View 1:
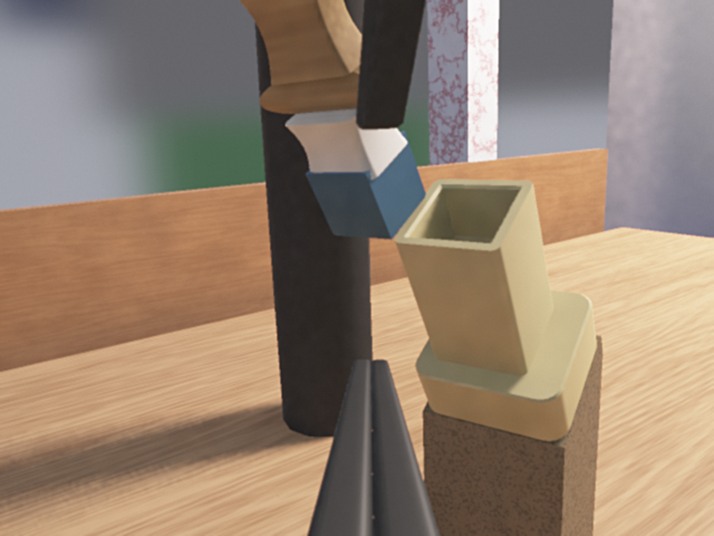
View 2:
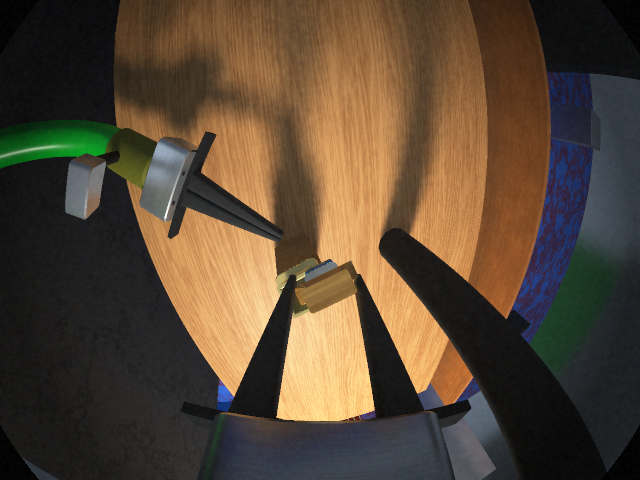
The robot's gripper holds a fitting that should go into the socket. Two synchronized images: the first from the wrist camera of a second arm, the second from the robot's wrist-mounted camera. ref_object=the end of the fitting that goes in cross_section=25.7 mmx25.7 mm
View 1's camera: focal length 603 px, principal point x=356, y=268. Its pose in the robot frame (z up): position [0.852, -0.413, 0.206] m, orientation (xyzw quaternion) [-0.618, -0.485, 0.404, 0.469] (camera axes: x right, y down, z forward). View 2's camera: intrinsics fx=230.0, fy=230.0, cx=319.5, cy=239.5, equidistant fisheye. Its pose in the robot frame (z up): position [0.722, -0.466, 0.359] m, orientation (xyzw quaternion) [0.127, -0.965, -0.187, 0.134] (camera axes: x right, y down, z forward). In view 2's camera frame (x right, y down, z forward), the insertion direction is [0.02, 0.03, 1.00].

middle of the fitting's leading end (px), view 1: x=380, y=216
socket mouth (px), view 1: x=463, y=211
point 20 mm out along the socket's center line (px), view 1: x=450, y=161
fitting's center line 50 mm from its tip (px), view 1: x=329, y=88
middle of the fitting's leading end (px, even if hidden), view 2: x=323, y=275
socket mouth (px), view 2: x=300, y=295
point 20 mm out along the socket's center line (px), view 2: x=298, y=299
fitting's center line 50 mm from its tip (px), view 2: x=326, y=283
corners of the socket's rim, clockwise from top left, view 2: x=281, y=289, x=306, y=275, x=320, y=301, x=295, y=313
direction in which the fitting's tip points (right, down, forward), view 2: [-0.02, 0.04, 1.00]
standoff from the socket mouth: 0.8 mm
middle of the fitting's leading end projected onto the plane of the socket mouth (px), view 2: x=323, y=275
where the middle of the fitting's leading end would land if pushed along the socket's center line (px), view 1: x=381, y=218
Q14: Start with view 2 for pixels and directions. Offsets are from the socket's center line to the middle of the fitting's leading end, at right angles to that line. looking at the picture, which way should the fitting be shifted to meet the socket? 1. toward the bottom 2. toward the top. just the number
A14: 1
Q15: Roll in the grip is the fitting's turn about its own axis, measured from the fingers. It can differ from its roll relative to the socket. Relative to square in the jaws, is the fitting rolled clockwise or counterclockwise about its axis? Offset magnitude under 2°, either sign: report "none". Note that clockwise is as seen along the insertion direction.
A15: counterclockwise
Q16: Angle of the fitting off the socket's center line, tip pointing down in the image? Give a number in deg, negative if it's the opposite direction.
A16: 1
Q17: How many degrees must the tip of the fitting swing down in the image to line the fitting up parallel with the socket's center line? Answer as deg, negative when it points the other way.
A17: -1
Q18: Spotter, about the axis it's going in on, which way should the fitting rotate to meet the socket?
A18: Counterclockwise
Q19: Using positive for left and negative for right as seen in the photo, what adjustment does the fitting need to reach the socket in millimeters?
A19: +22.8 mm
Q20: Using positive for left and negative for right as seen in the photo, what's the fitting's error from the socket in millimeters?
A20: -22.8 mm
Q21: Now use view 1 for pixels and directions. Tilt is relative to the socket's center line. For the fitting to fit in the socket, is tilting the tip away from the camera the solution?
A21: Yes
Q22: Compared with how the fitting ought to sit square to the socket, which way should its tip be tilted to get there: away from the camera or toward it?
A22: Away from the camera
